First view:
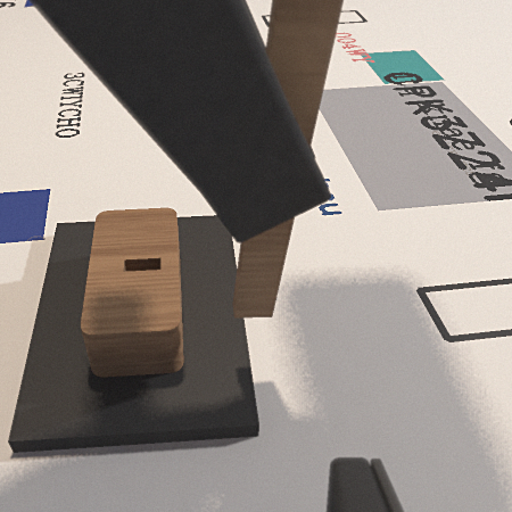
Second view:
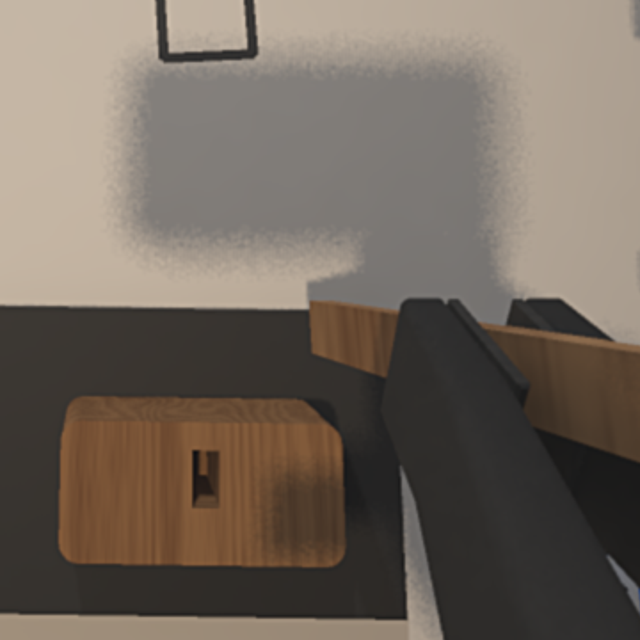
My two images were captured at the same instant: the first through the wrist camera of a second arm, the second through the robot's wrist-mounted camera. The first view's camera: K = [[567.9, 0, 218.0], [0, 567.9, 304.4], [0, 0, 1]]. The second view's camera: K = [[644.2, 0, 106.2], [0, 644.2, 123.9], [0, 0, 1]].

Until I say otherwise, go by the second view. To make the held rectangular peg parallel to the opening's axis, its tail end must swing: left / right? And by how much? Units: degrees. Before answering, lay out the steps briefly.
Leading end at (321, 326)
50 mm back along its center line: (470, 361)
If it were straight, that would be at (429, 382)
The difference has a component of 44.8 px right
At about 6.47 px/mm, that's 44.8 / 6.47 = 6.9 mm
Its tail end leans asin(6.9 / 50) = 8° that way, so its leading end points left
Answer: 8° left
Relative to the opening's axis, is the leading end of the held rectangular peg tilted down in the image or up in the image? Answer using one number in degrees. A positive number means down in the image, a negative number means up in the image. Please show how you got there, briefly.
Leading end at (321, 326)
50 mm back along its center line: (470, 361)
If it were straight, that would be at (429, 382)
The difference has a component of 19.8 px up in the image
At about 6.77 px/mm, that's 19.8 / 6.77 = 2.9 mm
Its tail end leans asin(2.9 / 50) = 3° that way, so its leading end points down in the image
Answer: 3
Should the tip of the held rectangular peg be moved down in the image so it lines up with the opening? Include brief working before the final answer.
Leading end at (321, 326), opening at (205, 479)
Gap along the axis ≈ 1.9 mm
Pushed straight in, it lands at (318, 324)
Its miss has a component of 154.3 px up in the image
Scale that way ≈ 4.57 px/mm
Offset = 154.3 / 4.57 = 33.8 mm
Answer: Yes
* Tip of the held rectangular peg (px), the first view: (252, 310)
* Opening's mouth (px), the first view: (142, 264)
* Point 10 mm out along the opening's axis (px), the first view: (139, 241)
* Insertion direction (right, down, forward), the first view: [0.01, 0.72, 0.70]
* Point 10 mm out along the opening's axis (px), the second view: (212, 498)
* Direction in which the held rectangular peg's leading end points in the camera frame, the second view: [-0.14, 0.20, 0.97]
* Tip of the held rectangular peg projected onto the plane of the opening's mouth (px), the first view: (252, 315)
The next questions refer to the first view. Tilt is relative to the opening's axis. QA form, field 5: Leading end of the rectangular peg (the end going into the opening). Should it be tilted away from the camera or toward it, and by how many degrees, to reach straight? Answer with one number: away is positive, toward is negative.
-8°
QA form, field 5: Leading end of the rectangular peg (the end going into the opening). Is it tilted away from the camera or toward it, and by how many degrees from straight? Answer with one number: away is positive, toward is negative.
8°
